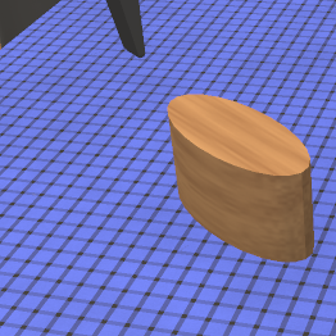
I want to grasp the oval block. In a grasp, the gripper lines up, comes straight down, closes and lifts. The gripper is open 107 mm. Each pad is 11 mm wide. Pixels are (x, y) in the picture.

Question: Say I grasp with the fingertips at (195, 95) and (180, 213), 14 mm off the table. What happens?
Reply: A finger catches its edge, and pushes it aside.
